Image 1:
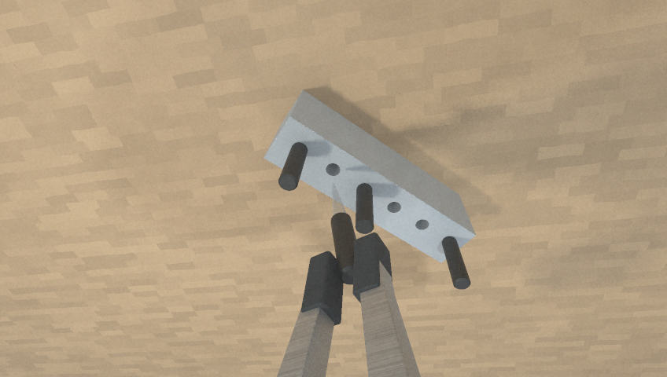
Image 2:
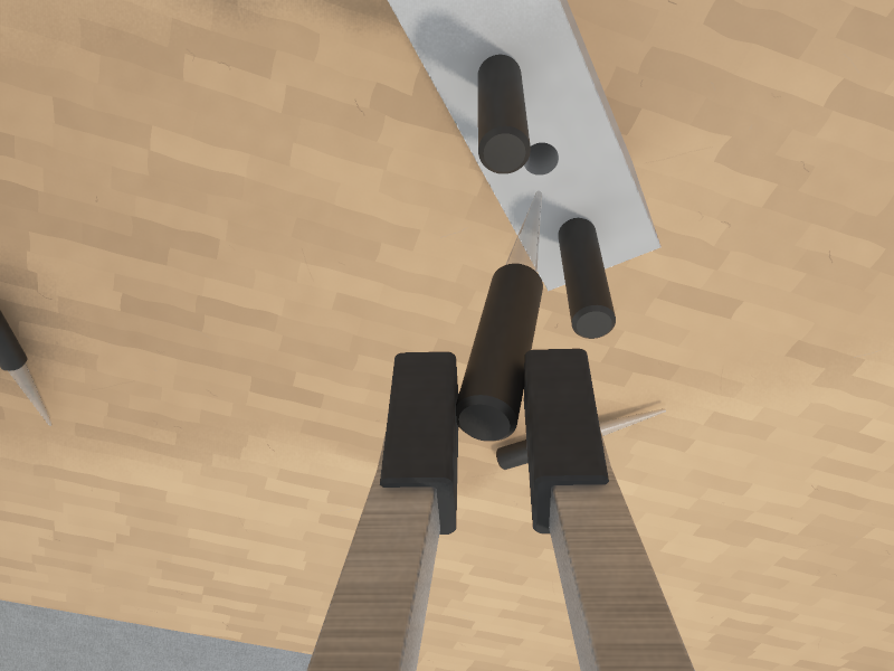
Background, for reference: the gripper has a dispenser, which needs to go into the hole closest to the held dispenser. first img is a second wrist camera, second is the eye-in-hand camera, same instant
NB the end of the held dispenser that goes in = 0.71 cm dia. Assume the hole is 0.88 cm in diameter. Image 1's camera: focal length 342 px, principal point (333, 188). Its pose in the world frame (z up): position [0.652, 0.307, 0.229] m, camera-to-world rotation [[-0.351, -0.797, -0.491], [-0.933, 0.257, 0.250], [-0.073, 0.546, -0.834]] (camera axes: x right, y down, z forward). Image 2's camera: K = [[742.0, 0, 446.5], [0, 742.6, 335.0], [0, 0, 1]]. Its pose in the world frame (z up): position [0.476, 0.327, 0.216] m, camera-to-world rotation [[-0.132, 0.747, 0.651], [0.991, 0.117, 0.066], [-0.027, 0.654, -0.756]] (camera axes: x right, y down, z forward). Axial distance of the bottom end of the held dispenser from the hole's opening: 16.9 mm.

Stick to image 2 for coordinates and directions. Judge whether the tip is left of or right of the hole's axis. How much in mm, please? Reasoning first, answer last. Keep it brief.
Tip at (538, 193), hole at (540, 159)
Gap along the axis ≈ 16.9 mm
Pushed straight in, it lands at (534, 158)
Its miss has a component of 6.2 px left
Scale that way ≈ 4.12 px/mm
Offset = 6.2 / 4.12 = 1.5 mm
Answer: Left, 1.5 mm
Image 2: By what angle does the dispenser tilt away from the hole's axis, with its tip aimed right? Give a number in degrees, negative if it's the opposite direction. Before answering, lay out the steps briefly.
Tip at (538, 193)
50 mm back along its center line: (507, 327)
If it were straight, that would be at (557, 336)
The difference has a component of 48.5 px left
At about 5.66 px/mm, that's 48.5 / 5.66 = 8.6 mm
Its back end leans asin(8.6 / 50) = 10° that way, so its tip points right
Answer: 10
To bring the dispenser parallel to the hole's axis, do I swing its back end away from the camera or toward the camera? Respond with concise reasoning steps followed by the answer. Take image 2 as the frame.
Tip at (538, 193)
50 mm back along its center line: (507, 327)
If it were straight, that would be at (557, 336)
The difference has a component of 13.0 px toward the camera
At about 4.27 px/mm, that's 13.0 / 4.27 = 3.0 mm
Its back end leans asin(3.0 / 50) = 3° that way, so its tip points away from the camera
Answer: Away
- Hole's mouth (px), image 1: (332, 169)
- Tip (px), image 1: (333, 183)
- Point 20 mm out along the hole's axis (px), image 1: (330, 187)
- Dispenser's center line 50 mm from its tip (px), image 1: (344, 238)
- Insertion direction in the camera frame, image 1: [0.07, -0.55, 0.83]
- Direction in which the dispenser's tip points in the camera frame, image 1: [-0.10, -0.49, 0.87]
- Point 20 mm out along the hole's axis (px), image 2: (546, 201)
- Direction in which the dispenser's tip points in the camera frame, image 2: [0.21, -0.62, 0.76]
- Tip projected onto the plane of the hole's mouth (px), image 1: (335, 168)
